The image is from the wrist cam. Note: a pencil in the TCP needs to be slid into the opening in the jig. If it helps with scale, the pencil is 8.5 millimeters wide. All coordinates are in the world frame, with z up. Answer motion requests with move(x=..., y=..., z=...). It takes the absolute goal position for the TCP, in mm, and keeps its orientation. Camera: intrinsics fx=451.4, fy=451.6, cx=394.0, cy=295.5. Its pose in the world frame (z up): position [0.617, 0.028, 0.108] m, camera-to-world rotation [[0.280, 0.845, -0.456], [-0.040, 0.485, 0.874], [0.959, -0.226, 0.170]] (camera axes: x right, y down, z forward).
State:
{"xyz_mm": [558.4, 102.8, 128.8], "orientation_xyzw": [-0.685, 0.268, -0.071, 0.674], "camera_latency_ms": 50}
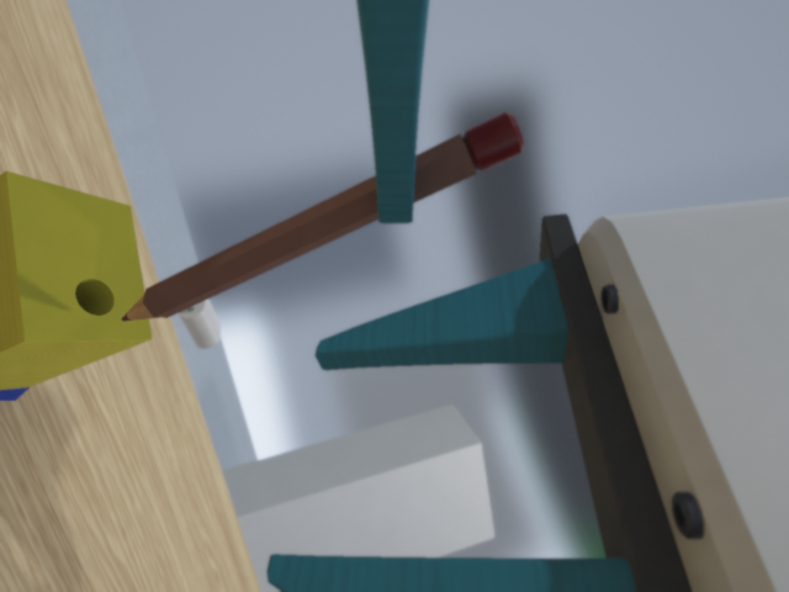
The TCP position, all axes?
[558.4, 102.8, 128.8]
